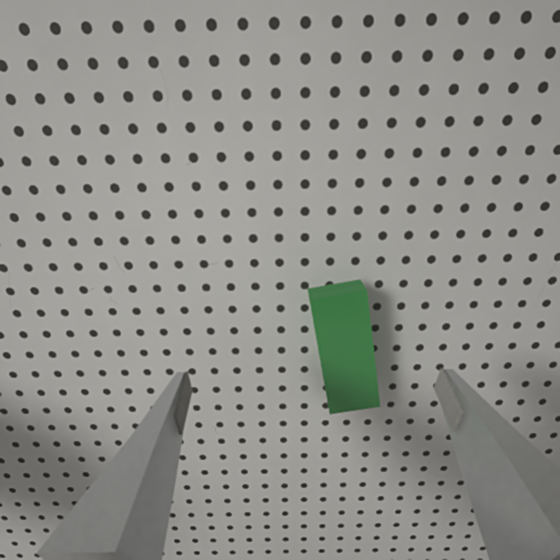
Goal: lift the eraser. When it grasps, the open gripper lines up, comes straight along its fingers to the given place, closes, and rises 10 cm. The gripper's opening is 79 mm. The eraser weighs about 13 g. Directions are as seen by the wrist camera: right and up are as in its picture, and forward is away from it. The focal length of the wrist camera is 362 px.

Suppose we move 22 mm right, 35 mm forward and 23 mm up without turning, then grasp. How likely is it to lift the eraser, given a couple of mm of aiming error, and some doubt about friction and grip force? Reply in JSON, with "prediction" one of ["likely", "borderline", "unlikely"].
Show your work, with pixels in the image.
Open fingertips: (262, 302) and (452, 300)
Their height above the table: 6 mm
Way in: clear.
The fingers overlap it by 8 mm from their tips.
Width at the pads: 23 mm
Once gripped, the pads press on it head-on.
Weight: about 13 g
Center of mass: (344, 348)
The pads can hold that.
Answer: {"prediction": "likely"}
